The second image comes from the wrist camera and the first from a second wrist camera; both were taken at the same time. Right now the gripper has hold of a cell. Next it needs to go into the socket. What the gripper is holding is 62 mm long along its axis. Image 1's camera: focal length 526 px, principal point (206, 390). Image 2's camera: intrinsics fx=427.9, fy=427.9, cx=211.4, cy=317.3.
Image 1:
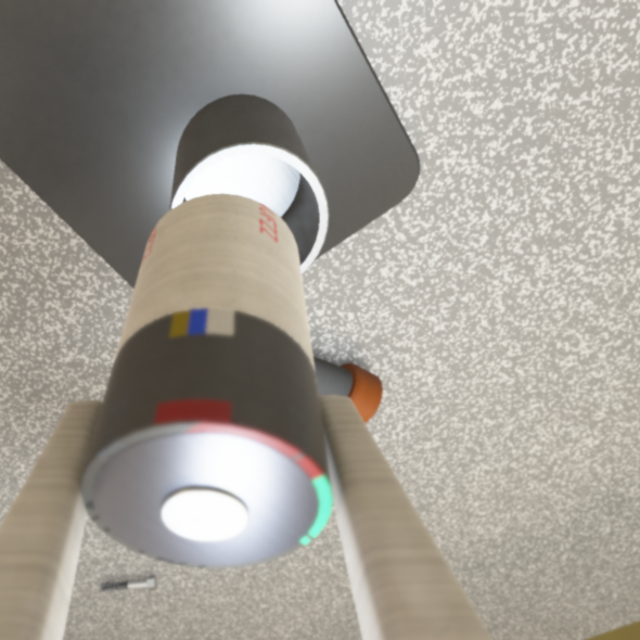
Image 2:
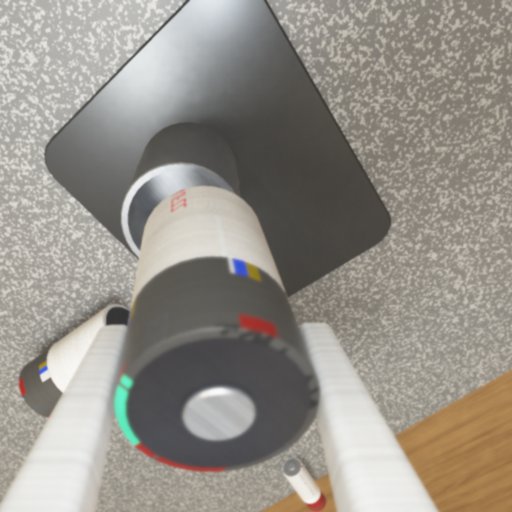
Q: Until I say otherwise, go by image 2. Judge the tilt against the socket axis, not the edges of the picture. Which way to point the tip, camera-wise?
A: Toward the camera.

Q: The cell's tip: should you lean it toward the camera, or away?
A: toward

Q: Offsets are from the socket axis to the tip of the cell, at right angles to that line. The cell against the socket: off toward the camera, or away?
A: toward the camera

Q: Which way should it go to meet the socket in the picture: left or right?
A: Left

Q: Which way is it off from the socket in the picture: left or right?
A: Right

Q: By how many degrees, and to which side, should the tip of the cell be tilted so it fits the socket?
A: 3° to the right

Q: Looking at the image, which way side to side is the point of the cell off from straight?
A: Left

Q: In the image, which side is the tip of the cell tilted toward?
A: Left
